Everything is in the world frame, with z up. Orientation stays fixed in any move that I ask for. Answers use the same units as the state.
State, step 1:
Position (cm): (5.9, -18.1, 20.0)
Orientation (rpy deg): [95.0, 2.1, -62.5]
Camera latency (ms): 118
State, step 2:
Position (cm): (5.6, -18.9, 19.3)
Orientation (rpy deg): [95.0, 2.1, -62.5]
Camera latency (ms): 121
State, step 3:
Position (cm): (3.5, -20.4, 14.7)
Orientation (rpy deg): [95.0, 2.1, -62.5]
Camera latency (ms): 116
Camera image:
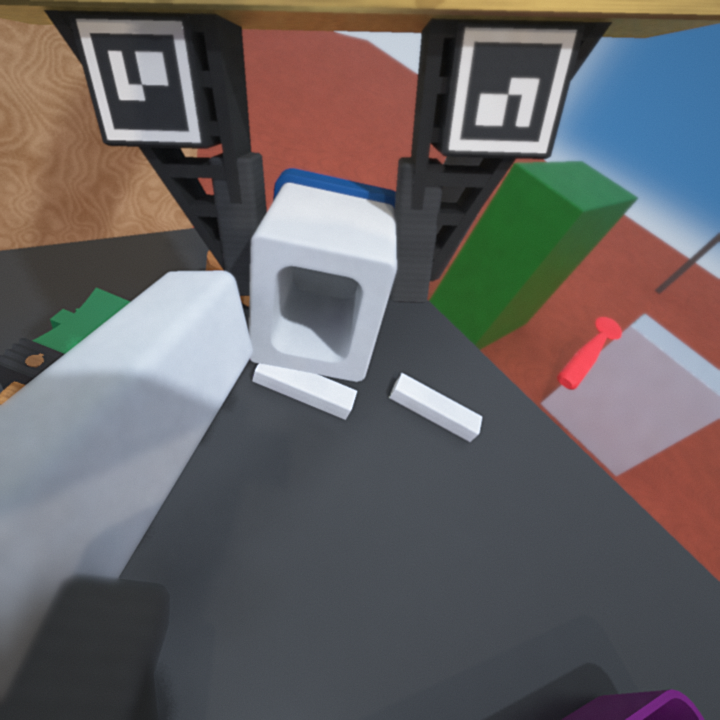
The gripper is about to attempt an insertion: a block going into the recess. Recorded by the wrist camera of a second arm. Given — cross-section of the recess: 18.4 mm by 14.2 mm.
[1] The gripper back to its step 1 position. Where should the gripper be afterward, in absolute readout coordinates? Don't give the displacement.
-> (5.9, -18.1, 20.0)
